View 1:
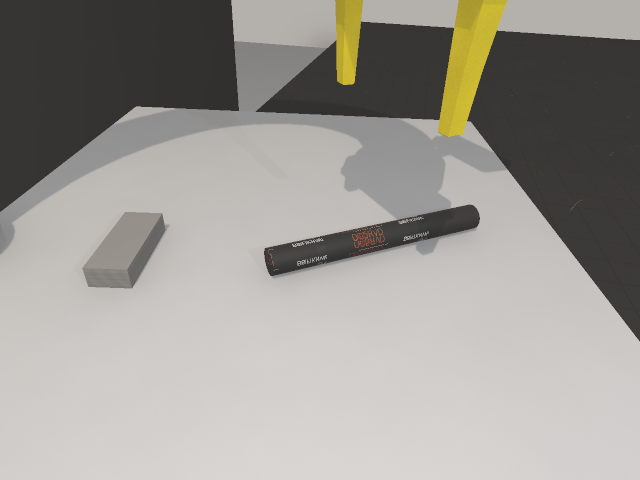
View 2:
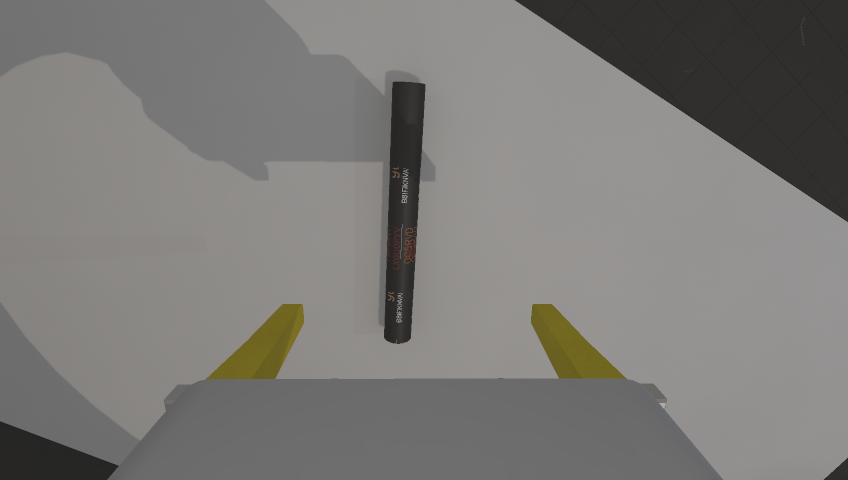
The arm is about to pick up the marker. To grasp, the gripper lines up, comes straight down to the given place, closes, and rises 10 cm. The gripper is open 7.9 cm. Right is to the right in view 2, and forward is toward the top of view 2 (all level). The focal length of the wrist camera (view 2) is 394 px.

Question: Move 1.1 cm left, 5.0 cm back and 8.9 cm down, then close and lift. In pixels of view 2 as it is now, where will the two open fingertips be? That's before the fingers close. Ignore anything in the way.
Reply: (334, 317) and (466, 317)

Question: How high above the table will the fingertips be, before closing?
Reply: 0.3 cm

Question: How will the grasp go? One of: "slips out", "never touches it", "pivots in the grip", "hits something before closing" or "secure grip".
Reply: secure grip

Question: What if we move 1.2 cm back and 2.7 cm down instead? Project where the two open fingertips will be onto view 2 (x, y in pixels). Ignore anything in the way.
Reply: (324, 307) and (511, 307)

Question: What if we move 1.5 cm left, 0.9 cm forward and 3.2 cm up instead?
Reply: (209, 339) and (512, 339)

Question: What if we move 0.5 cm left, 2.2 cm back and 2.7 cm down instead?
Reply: (313, 328) and (498, 328)

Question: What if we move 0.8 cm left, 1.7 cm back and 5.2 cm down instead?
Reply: (321, 293) and (484, 293)

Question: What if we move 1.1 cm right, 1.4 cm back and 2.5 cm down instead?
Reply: (349, 313) and (538, 313)

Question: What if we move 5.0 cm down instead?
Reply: (333, 261) and (502, 262)

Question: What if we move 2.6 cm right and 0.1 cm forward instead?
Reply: (380, 310) and (607, 310)

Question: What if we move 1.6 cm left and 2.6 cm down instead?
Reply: (281, 282) and (474, 283)
